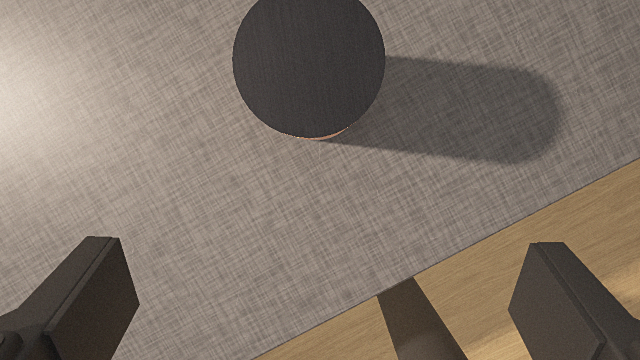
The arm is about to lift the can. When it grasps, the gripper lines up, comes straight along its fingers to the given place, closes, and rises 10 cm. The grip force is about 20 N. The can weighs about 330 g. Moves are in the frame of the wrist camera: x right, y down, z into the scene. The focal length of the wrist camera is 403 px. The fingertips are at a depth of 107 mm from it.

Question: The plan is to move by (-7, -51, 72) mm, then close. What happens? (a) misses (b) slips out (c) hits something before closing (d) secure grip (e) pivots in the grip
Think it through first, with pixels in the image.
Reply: Open fingertips: (190, 120) and (422, 122)
Their height above the table: 118 mm
Way in: clear.
The fingers overlap it by 6 mm from their tips.
They meet a corner or a slope.
That's too steep for friction to hold.
Answer: b
